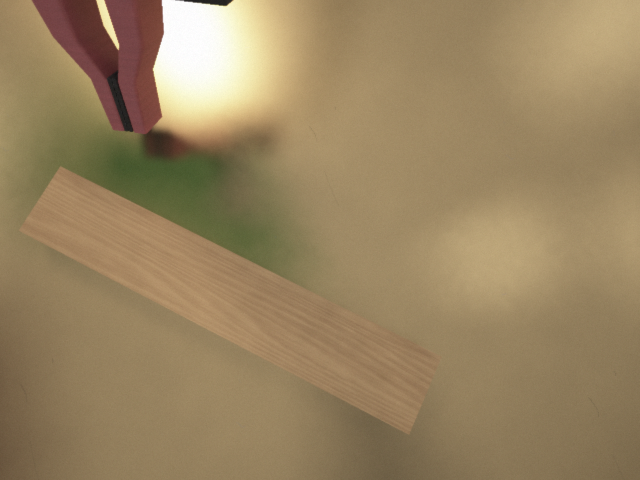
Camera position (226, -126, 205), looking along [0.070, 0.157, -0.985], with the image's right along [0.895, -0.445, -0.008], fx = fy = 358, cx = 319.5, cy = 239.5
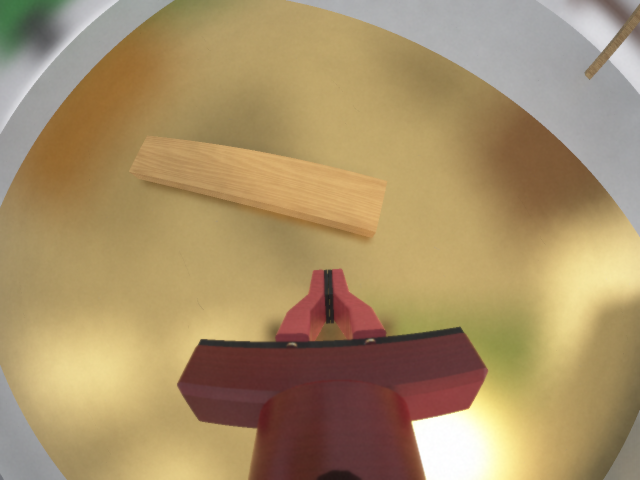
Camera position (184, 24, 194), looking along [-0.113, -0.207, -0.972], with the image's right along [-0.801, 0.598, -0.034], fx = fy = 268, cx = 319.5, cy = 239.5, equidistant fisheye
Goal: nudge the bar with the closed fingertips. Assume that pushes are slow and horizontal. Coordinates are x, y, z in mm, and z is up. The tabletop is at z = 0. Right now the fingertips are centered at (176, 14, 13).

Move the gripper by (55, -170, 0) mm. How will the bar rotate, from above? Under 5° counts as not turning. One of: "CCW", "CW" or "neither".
CW

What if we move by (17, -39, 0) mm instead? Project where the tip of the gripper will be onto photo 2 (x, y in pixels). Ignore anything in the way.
(275, 252)
